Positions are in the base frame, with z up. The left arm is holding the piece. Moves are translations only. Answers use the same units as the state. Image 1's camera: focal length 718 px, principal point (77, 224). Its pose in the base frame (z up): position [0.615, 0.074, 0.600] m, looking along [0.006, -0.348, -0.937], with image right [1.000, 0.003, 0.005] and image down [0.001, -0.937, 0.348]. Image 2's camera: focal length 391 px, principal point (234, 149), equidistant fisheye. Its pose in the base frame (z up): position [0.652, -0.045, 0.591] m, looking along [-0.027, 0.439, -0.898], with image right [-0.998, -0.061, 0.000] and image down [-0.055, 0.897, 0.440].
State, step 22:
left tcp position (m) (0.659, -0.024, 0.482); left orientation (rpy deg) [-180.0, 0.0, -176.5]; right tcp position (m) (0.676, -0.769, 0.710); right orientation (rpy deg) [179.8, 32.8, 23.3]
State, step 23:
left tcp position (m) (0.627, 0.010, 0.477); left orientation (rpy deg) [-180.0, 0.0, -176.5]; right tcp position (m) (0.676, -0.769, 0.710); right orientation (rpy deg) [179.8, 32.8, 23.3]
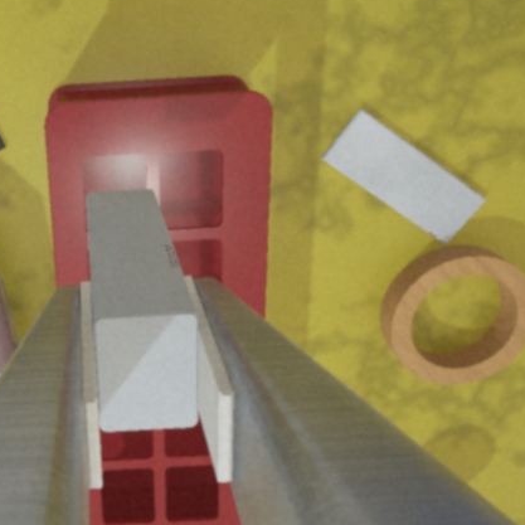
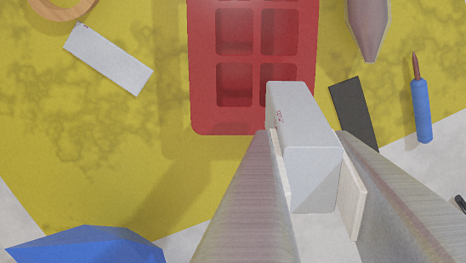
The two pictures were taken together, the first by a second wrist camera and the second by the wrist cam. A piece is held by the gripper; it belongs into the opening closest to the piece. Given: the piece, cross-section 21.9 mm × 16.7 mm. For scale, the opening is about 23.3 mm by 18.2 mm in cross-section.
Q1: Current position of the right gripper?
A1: (0.676, -0.769, 0.710)
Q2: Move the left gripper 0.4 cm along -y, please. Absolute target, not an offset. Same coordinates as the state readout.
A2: (0.627, 0.006, 0.477)
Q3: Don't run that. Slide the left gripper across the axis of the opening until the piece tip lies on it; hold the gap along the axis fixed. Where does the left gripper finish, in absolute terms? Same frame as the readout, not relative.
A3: (0.627, 0.010, 0.477)
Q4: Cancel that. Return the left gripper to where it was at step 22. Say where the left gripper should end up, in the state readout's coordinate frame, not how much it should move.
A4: (0.659, -0.024, 0.482)
